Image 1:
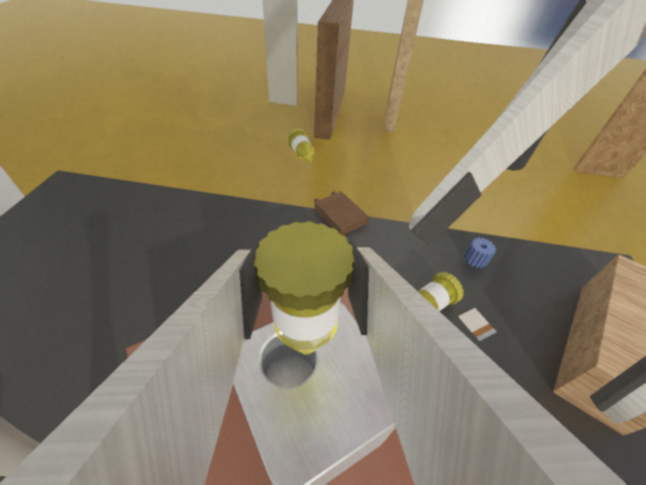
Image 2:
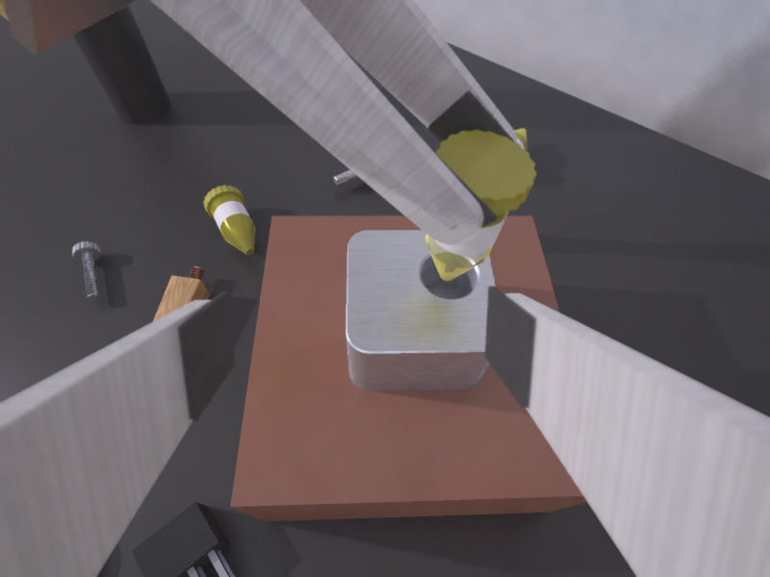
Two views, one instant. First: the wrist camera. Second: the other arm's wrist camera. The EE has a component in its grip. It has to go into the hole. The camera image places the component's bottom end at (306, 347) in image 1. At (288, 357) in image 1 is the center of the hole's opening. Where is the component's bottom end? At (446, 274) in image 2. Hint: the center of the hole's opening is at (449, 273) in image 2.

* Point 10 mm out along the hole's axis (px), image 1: (288, 348)
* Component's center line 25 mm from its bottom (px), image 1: (305, 319)
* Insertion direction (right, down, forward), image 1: [-0.05, 0.68, 0.73]
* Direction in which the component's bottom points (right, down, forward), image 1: [-0.03, 0.70, 0.71]
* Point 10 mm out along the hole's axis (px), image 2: (452, 261)
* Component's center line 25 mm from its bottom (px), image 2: (459, 239)
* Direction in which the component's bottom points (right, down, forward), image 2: [-0.08, 0.54, 0.84]
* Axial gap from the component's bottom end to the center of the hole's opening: 10 mm
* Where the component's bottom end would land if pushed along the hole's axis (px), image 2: (443, 287)
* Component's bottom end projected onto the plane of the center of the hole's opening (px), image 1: (306, 356)
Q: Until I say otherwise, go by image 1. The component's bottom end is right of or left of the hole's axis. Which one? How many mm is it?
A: 9 mm right
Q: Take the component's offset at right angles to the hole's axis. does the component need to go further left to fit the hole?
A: yes
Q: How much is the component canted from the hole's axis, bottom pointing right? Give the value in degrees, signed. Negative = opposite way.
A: +1.3
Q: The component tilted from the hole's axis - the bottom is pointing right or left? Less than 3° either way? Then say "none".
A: none
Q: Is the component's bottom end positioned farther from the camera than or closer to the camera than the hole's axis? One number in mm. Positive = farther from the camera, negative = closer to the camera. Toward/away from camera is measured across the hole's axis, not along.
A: 0
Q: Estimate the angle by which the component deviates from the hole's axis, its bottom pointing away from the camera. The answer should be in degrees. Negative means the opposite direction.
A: -1.9
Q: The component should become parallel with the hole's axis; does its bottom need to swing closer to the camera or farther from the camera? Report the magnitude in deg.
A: 1.9° farther
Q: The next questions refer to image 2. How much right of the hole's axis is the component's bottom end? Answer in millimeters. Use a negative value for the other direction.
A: -1
